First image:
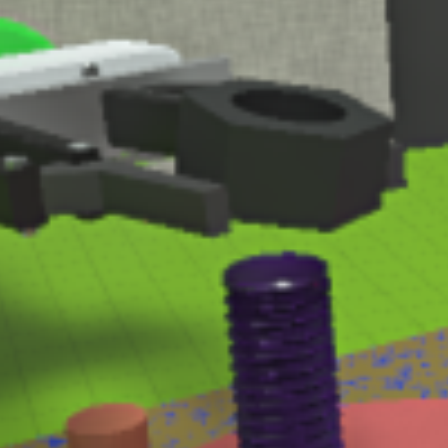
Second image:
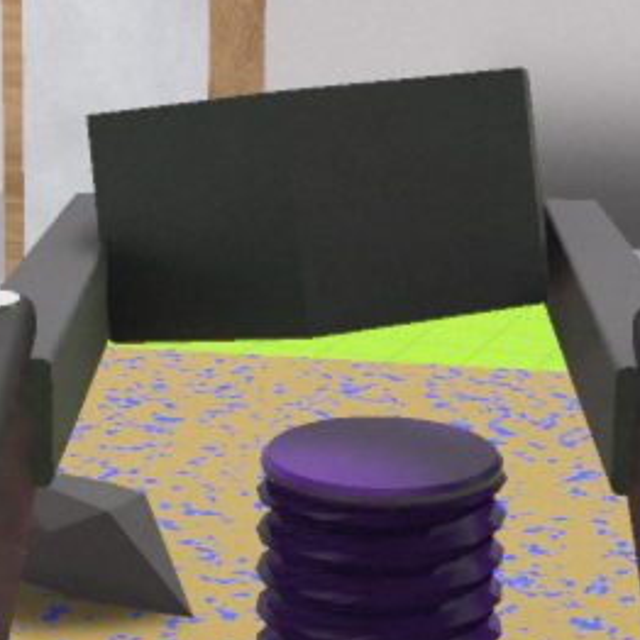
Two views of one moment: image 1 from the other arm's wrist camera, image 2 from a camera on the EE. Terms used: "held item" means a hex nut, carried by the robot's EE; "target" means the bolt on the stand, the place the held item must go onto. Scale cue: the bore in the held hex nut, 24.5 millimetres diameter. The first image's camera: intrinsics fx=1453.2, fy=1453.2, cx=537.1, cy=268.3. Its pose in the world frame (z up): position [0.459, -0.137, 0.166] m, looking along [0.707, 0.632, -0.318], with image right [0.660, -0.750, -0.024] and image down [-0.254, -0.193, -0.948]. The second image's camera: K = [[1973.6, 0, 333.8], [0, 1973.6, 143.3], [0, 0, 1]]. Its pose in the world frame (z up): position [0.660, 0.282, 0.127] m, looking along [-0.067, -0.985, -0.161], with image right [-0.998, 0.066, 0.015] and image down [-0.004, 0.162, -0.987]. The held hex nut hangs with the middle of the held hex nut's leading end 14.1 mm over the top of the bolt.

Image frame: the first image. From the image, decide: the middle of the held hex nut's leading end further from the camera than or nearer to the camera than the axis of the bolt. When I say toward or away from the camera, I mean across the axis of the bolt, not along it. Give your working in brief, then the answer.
The first image: leading end at [278, 197], bolt at [275, 267]
The second image: leading end at [341, 311], bolt at [382, 450]
Let g be the gap along the axis, d the offset away from the first image's camera, and s the offset to the right in the first image
s ≈ 1.9 mm
In the first image it looks 14.9 mm out along the axis: 0.95 g + 0.31 d = 14.9
In the second image it looks 12.6 mm out along the axis: 0.95 g - 0.26 d + 0.16 s = 12.6
Solving: g = 14.2 mm, d = 4.6 mm
Answer: further
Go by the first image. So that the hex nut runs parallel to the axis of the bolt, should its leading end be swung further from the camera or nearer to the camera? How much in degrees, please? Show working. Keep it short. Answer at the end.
If it were straight, the hex nut would be seen about 75° from end-on
It's seen about 72° from end-on
Its upper end leans 75 - 72 = 3° nearer to the camera, so its leading end points further from the camera
Answer: nearer, 3°
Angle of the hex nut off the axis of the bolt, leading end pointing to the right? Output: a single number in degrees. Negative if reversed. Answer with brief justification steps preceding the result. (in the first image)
Leading end at [278, 197]
20 mm back along its center line: [289, 107]
If it were straight, that would be at [271, 106]
The difference has a component of 17.9 px to the right
At about 4.82 px/mm, that's 17.9 / 4.82 = 3.7 mm
Its upper end leans asin(3.7 / 20) = 11° that way, so its leading end points to the left
Answer: -11
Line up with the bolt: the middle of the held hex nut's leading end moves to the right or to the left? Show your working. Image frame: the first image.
Leading end at [278, 197], bolt at [275, 267]
Gap along the axis ≈ 14.1 mm
Pushed straight on, it lands at [283, 260]
Its miss has a component of 8.9 px to the right
Scale that way ≈ 4.7 px/mm
Offset = 8.9 / 4.7 = 1.9 mm
Answer: left
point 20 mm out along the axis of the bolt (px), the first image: [267, 177]
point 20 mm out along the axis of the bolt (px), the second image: [386, 243]
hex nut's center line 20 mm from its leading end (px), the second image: [318, 96]
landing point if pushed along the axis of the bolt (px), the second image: [338, 458]
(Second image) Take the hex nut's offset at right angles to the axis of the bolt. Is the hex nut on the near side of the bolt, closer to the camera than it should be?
Yes
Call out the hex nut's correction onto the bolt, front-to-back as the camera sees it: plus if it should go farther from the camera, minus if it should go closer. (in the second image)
+2.8 mm
